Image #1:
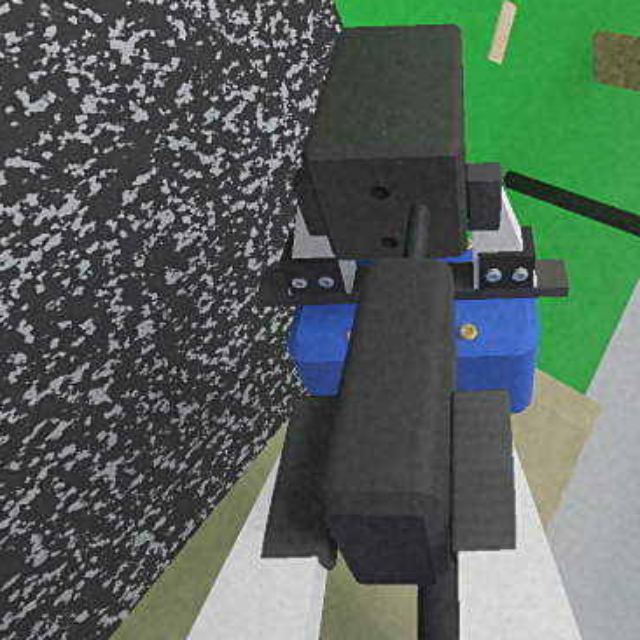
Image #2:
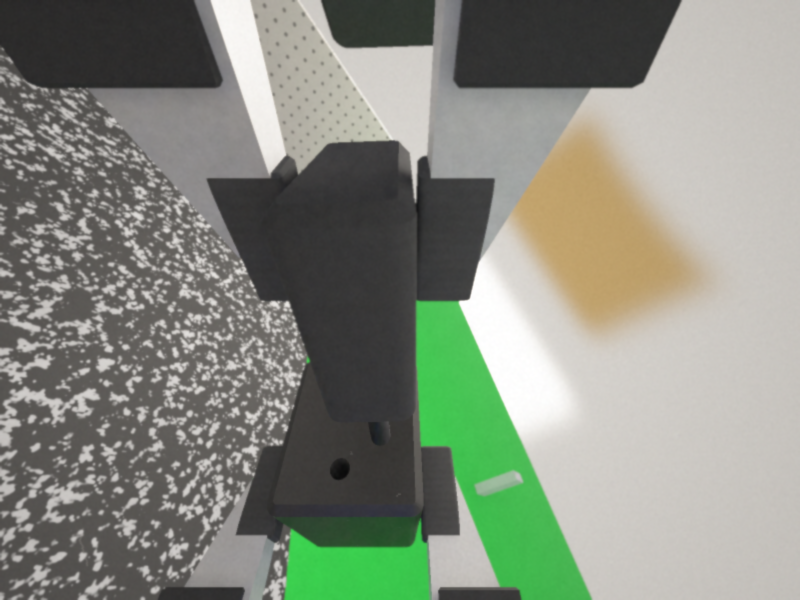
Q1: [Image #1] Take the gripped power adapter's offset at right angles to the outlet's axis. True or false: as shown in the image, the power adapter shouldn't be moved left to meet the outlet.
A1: False

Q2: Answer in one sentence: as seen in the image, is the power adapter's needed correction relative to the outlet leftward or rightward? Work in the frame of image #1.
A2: Its needed correction is leftward.

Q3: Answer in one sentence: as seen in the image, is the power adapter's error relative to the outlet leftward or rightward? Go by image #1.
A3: Its error is rightward.

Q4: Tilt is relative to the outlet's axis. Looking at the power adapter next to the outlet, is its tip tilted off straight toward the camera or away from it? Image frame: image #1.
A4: Its tip is tilted off away from the camera.

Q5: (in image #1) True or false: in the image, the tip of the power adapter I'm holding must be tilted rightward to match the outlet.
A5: False

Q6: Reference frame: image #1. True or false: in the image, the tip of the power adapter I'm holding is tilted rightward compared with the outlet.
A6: True

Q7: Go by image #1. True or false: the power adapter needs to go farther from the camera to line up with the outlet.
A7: True

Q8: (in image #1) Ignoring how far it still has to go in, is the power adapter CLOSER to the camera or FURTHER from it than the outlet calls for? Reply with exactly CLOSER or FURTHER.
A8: CLOSER

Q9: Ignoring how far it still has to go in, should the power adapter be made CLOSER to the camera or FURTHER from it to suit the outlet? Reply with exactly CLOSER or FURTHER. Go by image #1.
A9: FURTHER
